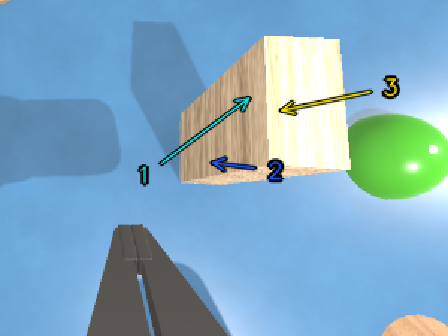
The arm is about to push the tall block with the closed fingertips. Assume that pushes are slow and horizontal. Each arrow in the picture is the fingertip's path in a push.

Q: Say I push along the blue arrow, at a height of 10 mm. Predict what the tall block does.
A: It slides, and turns clockwise by about 30° (seen from above).
